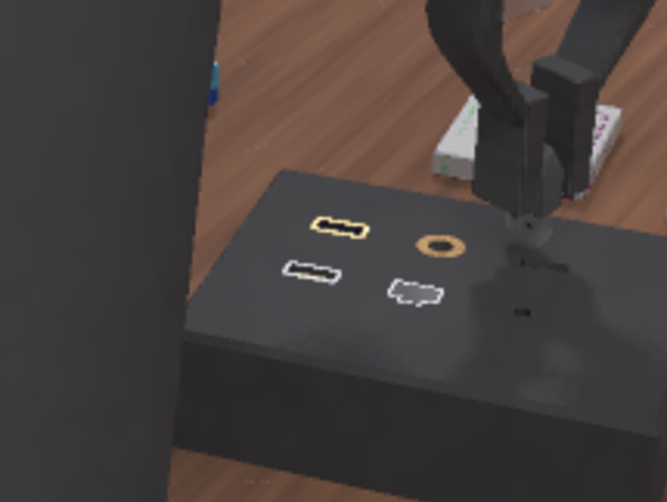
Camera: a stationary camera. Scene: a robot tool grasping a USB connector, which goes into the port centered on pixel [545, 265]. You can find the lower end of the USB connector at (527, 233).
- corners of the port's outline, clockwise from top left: (523, 256), (570, 265), (566, 273), (519, 265)
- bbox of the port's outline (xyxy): [519, 256, 570, 273]
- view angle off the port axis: 61°
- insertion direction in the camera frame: [0.02, 0.88, 0.47]
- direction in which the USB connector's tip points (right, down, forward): [0.11, 0.76, 0.64]
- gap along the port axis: 3 mm
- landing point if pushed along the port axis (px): (525, 244)
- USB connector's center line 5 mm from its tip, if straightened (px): (528, 216)
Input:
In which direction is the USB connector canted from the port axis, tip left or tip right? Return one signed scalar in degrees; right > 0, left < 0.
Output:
2
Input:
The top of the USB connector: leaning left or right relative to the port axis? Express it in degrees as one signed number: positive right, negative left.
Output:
-2
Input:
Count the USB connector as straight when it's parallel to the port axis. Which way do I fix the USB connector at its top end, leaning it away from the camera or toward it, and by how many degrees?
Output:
Away from the camera, 13°
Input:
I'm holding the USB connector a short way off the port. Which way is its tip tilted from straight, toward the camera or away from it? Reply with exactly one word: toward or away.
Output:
away
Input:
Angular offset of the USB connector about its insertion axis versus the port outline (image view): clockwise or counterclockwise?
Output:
clockwise
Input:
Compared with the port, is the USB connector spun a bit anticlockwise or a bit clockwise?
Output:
clockwise
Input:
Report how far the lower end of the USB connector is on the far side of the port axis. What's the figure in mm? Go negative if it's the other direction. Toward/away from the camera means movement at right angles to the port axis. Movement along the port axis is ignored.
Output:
10
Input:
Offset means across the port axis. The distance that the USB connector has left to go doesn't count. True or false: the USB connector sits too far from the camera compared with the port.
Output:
True
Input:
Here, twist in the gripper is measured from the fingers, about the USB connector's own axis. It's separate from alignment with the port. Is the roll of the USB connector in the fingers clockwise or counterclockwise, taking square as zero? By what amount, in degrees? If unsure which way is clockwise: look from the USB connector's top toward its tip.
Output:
Hard to tell from this view: probably between 7° clockwise and 25° counterclockwise. A closer look or another angle would help.
